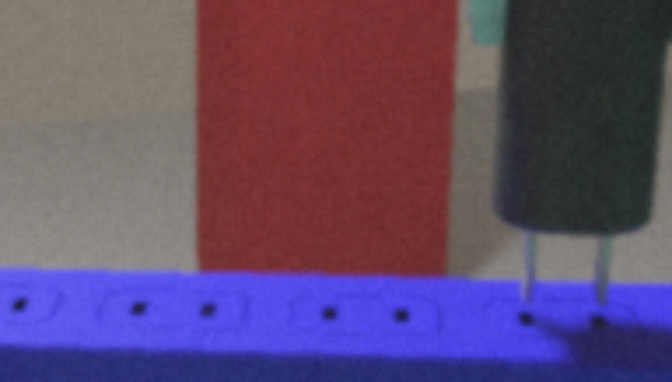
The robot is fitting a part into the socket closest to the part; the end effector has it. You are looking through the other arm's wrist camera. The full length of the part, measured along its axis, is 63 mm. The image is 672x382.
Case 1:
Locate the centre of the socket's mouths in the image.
(562, 319)
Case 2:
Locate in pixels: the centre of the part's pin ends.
(563, 300)
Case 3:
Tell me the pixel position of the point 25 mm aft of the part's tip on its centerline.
(573, 163)
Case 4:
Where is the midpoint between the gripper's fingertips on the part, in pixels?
(583, 33)
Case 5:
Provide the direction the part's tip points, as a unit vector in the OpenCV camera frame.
[0.00, 0.95, 0.32]
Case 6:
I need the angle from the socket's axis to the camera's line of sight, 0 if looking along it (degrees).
71
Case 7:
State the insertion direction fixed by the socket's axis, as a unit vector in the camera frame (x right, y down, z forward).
[0.01, 0.95, 0.31]
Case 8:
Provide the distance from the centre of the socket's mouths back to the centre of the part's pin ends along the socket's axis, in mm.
3.4
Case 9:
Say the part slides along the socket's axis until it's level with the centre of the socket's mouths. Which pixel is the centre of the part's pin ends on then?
(561, 318)
